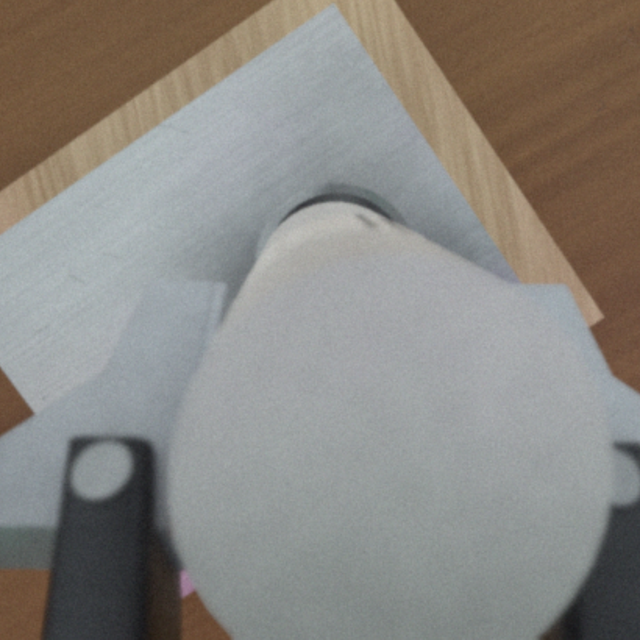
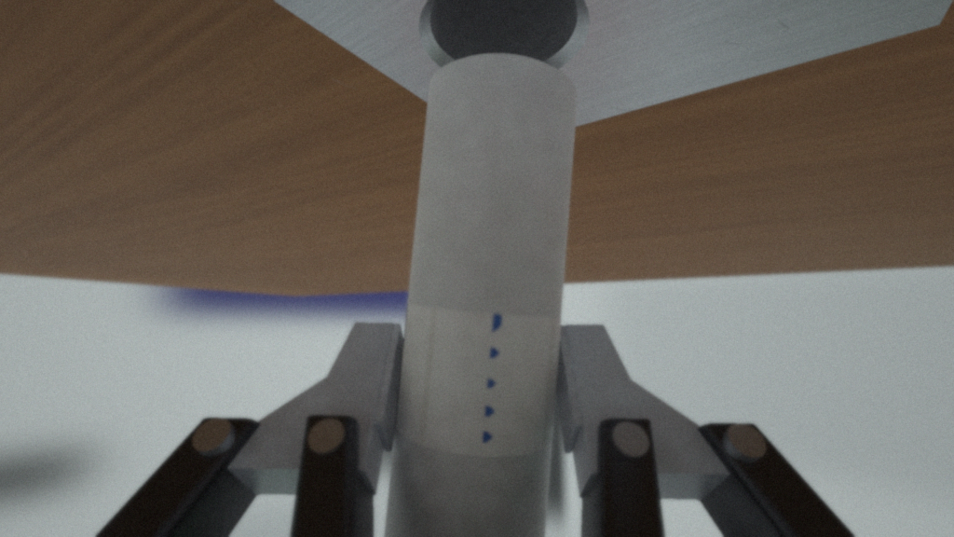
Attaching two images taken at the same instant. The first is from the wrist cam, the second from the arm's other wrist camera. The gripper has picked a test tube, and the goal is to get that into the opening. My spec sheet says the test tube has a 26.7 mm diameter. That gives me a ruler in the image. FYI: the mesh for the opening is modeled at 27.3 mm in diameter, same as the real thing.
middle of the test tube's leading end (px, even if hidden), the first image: (335, 278)
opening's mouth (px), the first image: (337, 264)
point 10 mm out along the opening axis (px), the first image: (335, 275)
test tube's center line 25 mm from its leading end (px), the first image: (343, 305)
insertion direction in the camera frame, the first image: [0.01, -0.09, 1.00]
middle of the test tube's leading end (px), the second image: (502, 92)
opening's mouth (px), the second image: (502, 36)
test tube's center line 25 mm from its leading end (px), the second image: (491, 227)
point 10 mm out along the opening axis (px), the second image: (502, 86)
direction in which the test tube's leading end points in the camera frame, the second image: [0.09, -0.99, 0.07]
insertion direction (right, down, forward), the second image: [0.01, -0.99, 0.14]
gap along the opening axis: 11.3 mm
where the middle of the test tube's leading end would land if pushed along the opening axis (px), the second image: (502, 36)
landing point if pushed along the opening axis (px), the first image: (337, 265)

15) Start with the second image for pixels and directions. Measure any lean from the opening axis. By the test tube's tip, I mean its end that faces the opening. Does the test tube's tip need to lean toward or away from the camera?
It needs to lean away from the camera.

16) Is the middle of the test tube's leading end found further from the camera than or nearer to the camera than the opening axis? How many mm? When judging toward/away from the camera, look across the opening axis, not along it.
0.1 mm nearer

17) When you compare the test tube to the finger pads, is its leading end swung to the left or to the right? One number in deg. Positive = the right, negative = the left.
+5
